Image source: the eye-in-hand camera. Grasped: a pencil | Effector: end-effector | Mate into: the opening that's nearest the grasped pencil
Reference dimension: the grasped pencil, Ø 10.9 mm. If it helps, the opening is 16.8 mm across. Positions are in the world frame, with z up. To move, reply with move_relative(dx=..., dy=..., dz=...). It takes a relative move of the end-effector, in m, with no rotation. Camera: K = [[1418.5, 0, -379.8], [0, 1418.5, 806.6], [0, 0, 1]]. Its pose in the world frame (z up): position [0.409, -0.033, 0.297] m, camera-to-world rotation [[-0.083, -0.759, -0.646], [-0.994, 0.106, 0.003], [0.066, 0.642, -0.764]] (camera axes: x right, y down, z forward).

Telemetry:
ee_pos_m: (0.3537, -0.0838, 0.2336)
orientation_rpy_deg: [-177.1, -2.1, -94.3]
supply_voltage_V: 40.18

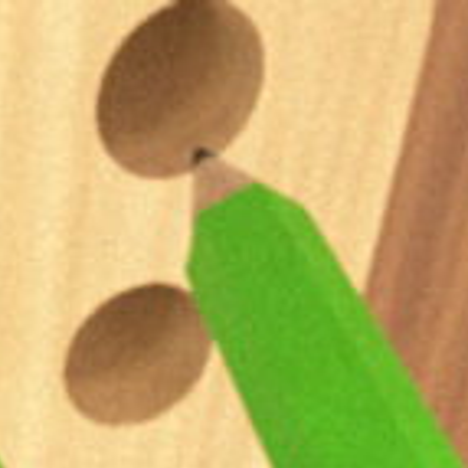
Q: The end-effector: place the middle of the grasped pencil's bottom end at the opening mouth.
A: move_relative(dx=0.0041, dy=0.0003, dz=-0.0060)
